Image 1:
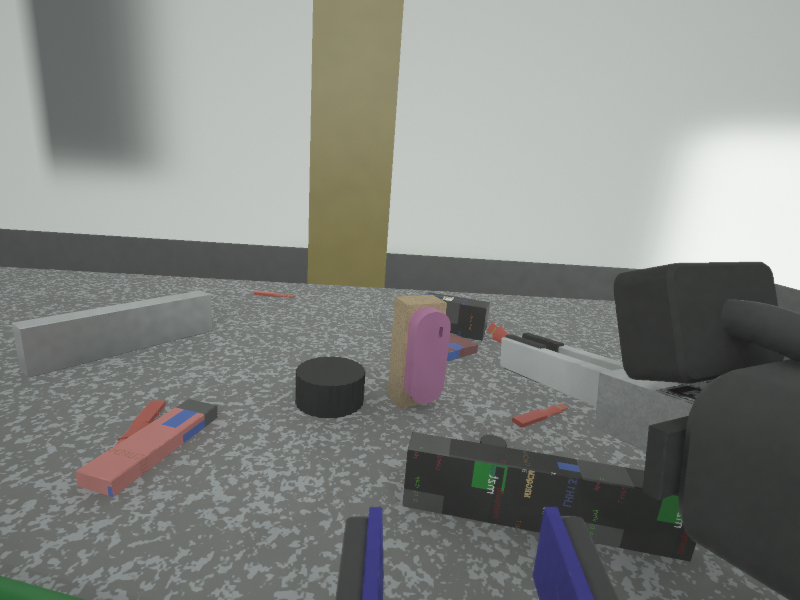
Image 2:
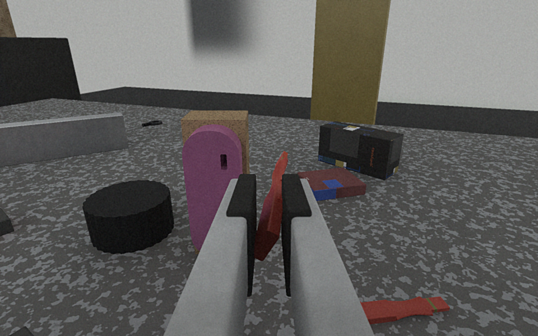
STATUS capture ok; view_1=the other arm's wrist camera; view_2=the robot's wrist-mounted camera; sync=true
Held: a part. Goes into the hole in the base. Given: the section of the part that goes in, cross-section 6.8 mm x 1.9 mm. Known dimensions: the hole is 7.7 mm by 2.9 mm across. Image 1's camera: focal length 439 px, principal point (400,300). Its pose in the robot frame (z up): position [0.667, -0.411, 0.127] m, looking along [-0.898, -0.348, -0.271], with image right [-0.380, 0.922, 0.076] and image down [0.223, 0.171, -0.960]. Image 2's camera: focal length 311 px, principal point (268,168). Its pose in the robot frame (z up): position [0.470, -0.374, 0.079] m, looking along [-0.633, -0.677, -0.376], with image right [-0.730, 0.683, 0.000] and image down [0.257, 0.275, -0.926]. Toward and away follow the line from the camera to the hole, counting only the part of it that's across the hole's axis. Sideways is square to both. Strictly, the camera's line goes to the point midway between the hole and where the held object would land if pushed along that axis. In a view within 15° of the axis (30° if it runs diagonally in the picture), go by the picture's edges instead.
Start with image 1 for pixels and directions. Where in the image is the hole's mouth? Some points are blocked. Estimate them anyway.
(440,332)
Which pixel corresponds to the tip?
(490,326)
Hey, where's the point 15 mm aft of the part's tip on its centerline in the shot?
(501,336)
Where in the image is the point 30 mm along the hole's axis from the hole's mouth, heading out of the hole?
(464,348)
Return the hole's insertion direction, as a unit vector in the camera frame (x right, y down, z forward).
[-0.41, -0.28, 0.87]
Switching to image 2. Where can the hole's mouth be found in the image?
(223,162)
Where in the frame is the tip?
(281,158)
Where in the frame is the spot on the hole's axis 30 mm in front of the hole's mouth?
(212,191)
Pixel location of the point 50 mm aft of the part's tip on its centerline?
(265,241)
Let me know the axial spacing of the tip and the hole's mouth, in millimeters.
19 mm
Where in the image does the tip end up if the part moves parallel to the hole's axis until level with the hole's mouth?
(280,143)
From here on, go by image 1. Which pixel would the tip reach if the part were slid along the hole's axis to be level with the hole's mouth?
(474,317)
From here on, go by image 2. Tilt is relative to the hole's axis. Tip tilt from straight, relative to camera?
5° toward the camera.
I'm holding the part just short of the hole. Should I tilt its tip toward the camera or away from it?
Away from the camera.
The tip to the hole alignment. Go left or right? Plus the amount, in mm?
left, 24 mm
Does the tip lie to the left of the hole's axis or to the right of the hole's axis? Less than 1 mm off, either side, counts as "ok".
right
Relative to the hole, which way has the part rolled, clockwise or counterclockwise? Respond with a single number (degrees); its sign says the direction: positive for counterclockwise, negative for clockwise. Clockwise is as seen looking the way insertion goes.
-28
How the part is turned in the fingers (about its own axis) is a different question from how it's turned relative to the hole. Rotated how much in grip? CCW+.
-27°
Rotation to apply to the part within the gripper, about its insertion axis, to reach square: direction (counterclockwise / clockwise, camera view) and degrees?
counterclockwise, 27°
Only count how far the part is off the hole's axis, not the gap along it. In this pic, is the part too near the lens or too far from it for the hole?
Too near
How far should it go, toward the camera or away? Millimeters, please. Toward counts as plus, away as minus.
-13 mm
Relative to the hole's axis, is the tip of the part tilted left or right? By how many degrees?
right, 6°
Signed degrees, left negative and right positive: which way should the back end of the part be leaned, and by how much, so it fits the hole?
+6°
